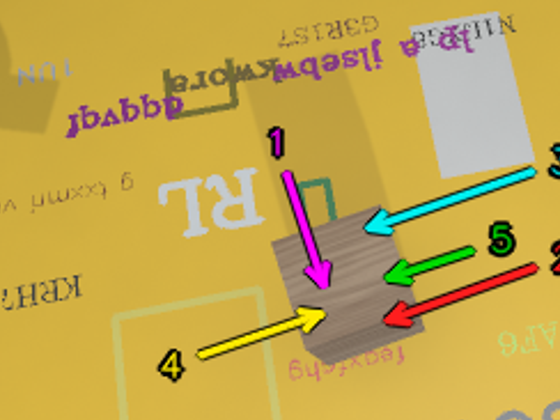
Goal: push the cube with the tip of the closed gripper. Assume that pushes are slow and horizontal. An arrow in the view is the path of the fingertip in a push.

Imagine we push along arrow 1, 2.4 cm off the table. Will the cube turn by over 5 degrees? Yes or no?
Yes
